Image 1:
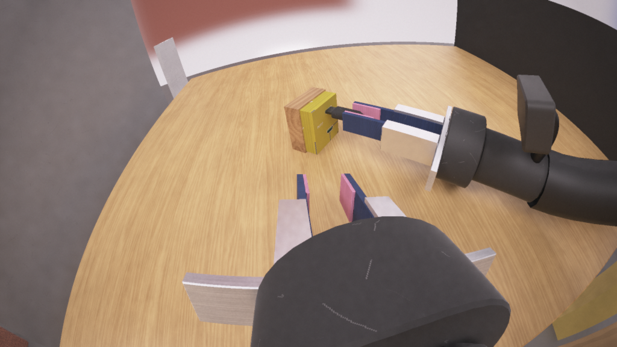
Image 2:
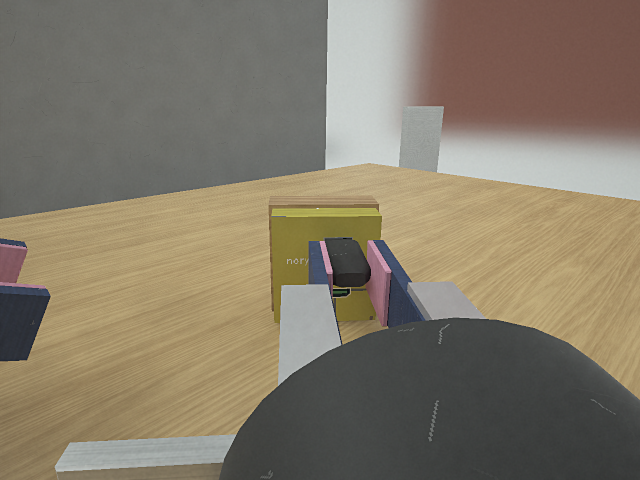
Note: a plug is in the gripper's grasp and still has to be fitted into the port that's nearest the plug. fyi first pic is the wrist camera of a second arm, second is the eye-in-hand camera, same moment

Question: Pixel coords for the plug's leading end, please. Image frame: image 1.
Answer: [328, 110]
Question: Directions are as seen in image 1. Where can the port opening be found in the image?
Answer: [328, 110]
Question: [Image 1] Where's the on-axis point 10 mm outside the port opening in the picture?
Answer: [335, 111]
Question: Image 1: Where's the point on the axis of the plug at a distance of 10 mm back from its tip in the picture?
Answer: [335, 112]
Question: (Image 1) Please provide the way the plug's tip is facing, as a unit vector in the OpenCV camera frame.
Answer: [-0.82, -0.32, 0.47]
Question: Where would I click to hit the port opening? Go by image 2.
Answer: [338, 242]
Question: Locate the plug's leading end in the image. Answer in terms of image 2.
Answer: [338, 242]
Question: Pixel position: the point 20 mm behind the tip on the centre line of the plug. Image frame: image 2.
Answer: [343, 257]
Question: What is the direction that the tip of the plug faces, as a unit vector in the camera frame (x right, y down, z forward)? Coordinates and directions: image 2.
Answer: [-0.07, -0.34, 0.94]
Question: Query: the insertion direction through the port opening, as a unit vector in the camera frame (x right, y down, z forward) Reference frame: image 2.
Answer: [-0.08, -0.33, 0.94]
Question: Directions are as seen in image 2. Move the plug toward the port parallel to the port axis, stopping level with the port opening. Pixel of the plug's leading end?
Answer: [338, 242]
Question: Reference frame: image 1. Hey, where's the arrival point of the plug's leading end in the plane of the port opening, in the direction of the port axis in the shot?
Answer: [328, 110]
